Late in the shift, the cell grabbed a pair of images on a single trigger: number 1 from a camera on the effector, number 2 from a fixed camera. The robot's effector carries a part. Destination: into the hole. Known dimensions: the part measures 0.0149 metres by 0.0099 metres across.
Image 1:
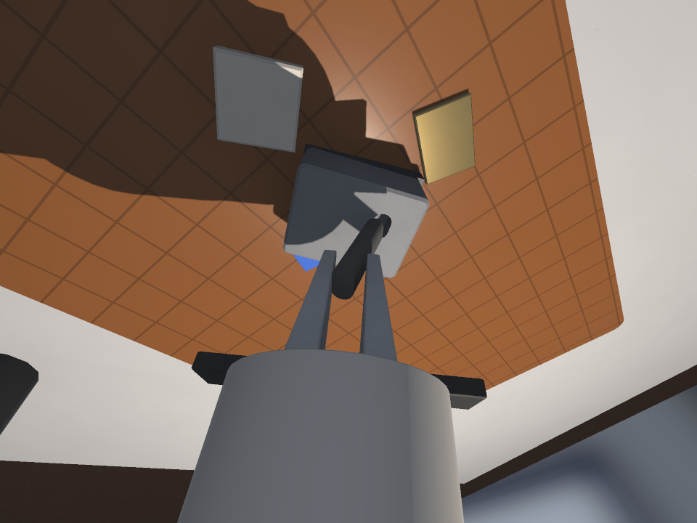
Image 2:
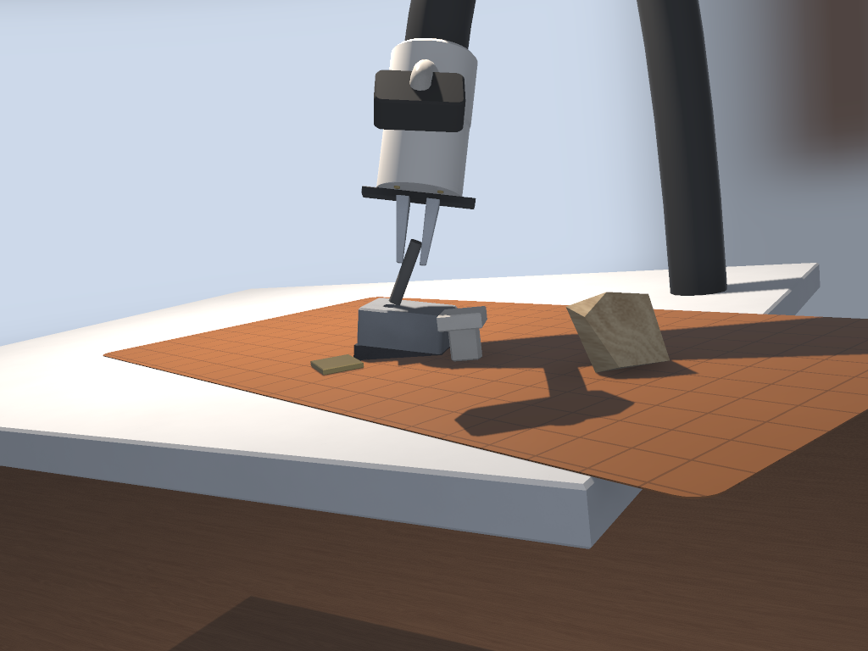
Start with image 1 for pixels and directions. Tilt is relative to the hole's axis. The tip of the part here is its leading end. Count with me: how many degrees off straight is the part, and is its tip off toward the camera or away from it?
7 degrees, away from the camera.

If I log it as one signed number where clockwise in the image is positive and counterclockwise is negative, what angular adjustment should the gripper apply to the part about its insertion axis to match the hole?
13°

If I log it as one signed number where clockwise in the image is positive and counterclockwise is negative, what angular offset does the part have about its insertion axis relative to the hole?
-13°

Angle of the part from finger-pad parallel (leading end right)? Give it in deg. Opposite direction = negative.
14

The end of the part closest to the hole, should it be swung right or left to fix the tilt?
It should be swung left.
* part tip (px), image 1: [373, 231]
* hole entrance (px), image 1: [380, 226]
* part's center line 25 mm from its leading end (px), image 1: [361, 252]
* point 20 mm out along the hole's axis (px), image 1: [383, 246]
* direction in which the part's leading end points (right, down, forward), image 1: [0.30, -0.50, 0.81]
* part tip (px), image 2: [394, 301]
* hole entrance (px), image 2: [390, 305]
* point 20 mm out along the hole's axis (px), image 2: [391, 281]
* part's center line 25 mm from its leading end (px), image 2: [405, 273]
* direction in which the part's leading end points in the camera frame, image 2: [-0.34, 0.90, 0.25]
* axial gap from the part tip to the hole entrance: 3.3 mm
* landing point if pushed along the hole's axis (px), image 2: [394, 305]
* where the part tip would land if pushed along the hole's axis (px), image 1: [373, 228]

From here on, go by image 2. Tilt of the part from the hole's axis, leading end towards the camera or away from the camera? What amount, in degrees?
4° away

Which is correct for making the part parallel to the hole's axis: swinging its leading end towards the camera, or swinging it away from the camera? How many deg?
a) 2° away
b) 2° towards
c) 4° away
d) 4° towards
d
